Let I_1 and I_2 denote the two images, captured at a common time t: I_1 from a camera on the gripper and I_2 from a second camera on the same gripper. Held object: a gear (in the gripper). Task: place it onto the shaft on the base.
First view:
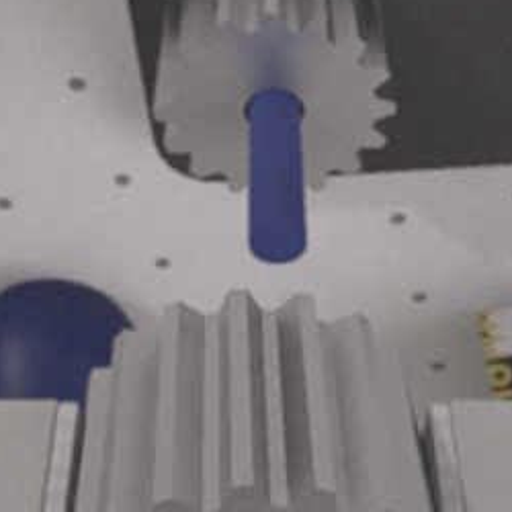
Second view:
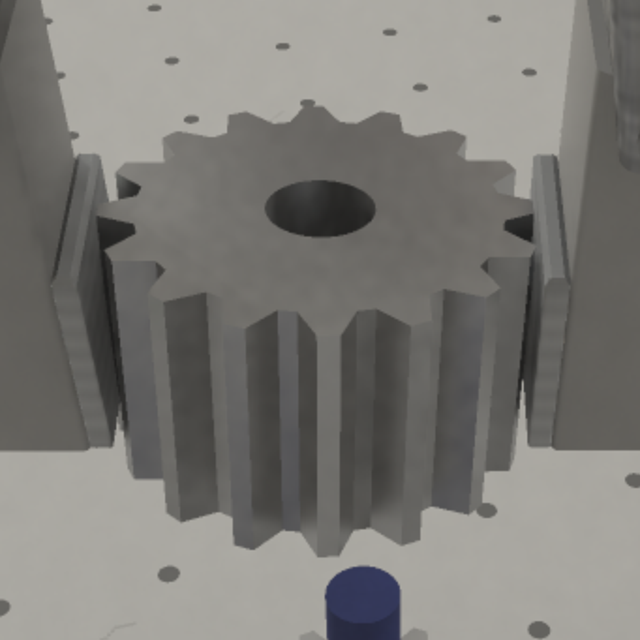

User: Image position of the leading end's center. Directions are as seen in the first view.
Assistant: [250, 405]
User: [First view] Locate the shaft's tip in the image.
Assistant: [277, 244]
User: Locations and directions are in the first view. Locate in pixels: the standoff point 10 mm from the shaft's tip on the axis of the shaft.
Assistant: [279, 306]
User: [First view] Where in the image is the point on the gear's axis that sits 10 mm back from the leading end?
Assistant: [253, 487]
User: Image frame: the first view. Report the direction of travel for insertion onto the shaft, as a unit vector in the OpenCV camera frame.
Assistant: [0.00, -0.58, 0.81]
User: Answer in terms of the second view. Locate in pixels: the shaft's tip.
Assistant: [362, 594]
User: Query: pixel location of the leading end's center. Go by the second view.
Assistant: [320, 420]
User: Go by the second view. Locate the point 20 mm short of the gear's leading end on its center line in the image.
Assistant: [320, 231]
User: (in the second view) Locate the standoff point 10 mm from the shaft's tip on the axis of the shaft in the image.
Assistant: [361, 526]
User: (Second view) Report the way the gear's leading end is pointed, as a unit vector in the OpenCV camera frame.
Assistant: [-0.04, 0.77, 0.63]
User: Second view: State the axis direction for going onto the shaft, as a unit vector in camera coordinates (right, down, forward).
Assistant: [-0.01, 0.72, 0.69]
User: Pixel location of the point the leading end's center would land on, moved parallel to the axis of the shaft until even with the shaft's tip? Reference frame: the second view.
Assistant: [328, 592]
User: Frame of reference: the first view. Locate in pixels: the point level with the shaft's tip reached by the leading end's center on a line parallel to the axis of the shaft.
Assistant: [250, 242]
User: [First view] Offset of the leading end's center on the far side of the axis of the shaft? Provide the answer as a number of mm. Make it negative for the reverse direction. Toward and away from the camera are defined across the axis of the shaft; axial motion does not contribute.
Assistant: 0
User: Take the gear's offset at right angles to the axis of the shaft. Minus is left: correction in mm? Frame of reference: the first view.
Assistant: 3 mm
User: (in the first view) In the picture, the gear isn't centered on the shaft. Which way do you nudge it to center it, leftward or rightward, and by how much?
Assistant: Rightward, 3 mm
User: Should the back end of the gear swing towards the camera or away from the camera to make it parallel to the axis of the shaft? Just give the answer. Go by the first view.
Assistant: Away
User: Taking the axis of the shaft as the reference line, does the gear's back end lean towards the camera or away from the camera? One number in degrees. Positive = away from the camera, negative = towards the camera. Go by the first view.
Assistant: -4
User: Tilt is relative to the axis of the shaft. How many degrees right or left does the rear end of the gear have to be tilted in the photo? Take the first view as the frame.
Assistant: 2° left.
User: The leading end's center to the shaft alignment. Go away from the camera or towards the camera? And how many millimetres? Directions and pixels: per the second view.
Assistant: 0 mm
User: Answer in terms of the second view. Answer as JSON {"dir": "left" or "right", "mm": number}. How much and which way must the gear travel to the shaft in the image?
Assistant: {"dir": "right", "mm": 3}
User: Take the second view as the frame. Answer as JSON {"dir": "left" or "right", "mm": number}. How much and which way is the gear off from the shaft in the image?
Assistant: {"dir": "left", "mm": 3}
